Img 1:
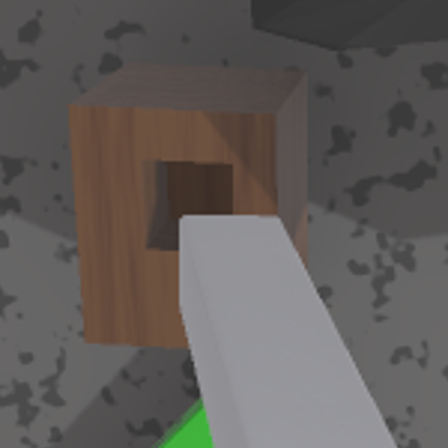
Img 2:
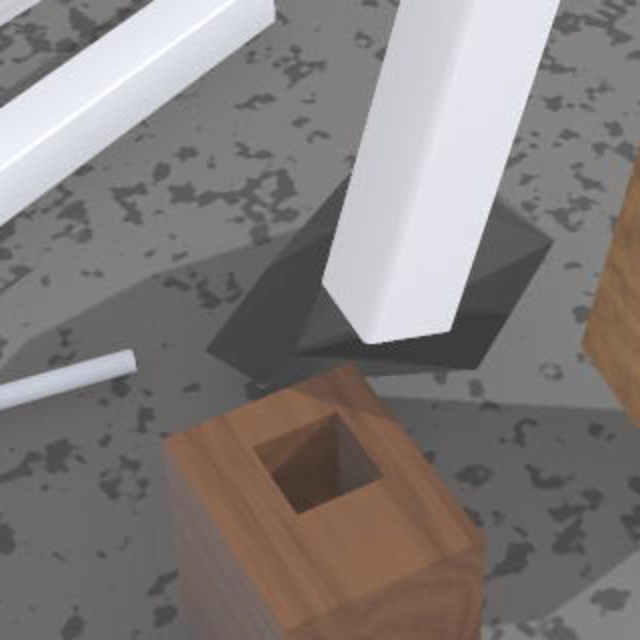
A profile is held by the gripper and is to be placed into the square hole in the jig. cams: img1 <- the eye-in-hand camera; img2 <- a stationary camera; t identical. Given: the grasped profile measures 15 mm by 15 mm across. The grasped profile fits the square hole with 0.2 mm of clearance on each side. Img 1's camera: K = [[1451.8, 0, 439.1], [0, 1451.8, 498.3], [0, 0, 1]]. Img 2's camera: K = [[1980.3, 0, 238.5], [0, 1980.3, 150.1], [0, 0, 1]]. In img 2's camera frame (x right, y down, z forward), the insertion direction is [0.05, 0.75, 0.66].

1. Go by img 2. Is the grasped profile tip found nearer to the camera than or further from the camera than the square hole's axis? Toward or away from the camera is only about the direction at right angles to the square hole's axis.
Further
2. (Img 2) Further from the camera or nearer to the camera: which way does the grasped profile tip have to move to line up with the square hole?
Nearer
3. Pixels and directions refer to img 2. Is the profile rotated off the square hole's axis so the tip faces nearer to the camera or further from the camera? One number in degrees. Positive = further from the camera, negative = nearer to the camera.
-7
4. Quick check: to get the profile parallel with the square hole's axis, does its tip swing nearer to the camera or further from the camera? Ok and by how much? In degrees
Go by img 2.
7° further
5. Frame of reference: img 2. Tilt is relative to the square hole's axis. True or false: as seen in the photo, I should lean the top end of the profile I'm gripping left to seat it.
True
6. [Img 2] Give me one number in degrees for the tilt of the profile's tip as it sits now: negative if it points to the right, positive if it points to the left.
+14°
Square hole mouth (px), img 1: [188, 207]
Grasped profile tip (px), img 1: [230, 264]
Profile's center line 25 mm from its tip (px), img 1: [250, 318]
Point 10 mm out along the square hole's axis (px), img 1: [176, 222]
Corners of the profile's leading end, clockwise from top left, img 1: [179, 214], [281, 216], [278, 311], [179, 312]
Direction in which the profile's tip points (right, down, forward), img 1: [-0.23, -0.43, 0.87]
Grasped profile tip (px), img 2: [385, 305]
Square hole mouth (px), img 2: [317, 462]
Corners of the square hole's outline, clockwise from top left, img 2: [251, 447], [336, 411], [384, 477], [297, 515]
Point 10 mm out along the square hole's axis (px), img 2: [315, 419]
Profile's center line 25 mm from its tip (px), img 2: [427, 169]
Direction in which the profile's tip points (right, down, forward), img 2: [-0.19, 0.81, 0.56]
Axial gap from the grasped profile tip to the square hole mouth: 29.6 mm
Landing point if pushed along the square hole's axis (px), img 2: [386, 436]
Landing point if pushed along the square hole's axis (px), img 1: [258, 214]
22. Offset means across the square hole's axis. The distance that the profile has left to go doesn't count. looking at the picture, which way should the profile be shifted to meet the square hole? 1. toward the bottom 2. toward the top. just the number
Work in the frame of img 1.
2
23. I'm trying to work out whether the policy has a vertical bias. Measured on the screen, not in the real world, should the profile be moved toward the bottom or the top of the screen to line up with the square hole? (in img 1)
Top
